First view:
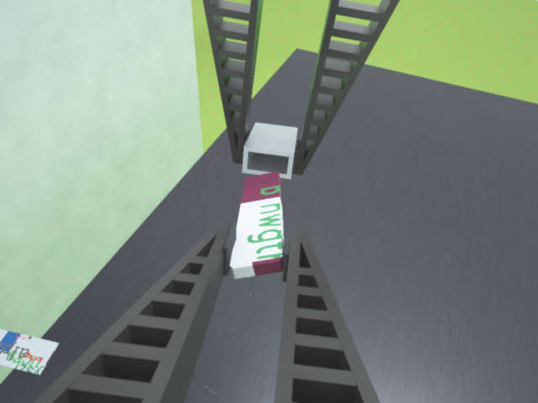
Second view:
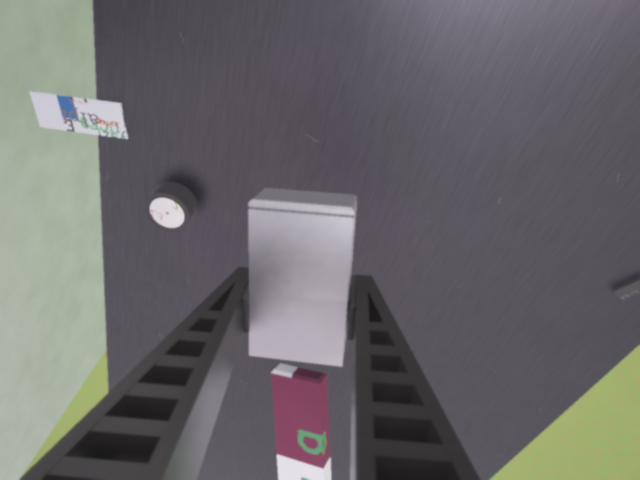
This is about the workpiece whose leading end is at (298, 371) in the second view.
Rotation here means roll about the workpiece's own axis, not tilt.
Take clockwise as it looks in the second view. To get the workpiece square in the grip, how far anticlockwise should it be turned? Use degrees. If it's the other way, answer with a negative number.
14

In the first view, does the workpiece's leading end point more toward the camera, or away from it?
away

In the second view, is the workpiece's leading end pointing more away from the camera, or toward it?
toward
